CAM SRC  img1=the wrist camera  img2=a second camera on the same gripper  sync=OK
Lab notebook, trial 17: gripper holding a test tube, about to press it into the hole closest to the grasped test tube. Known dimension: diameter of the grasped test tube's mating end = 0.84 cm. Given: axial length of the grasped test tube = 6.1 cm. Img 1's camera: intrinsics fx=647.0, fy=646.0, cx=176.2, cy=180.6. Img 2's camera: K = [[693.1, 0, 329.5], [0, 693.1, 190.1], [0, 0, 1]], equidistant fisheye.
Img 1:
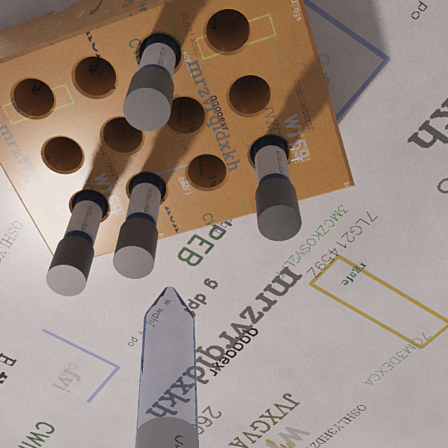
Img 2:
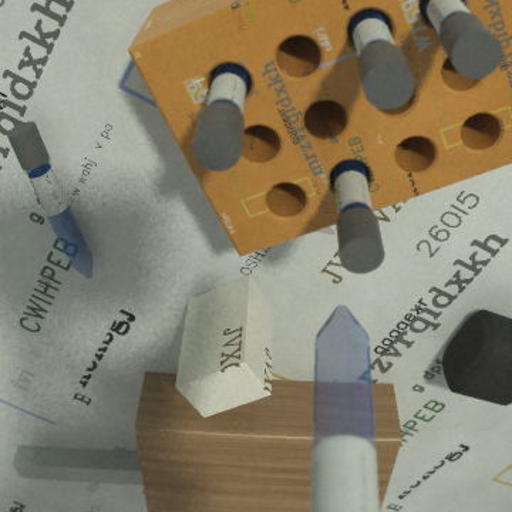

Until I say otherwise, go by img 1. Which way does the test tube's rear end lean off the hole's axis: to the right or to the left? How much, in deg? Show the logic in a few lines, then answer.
Tip at (169, 291)
30 mm back along its center line: (167, 438)
If it were straight, that would be at (154, 436)
The difference has a component of 12.6 px to the right
At about 7.42 px/mm, that's 12.6 / 7.42 = 1.7 mm
Its rear end leans asin(1.7 / 30) = 3° that way, so its tip points to the left
=> 3° right
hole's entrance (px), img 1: (184, 116)
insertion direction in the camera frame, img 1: [0.06, -0.51, 0.86]
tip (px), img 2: (341, 309)
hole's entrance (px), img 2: (325, 121)
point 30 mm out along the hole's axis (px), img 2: (332, 181)
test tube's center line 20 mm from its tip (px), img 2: (343, 400)
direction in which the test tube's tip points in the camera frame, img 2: [0.00, -0.52, 0.86]
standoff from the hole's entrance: 71.6 mm
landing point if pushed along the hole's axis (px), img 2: (322, 120)
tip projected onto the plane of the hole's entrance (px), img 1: (187, 117)
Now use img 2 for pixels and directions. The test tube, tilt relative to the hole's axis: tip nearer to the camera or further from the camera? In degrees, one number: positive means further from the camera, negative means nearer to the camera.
1
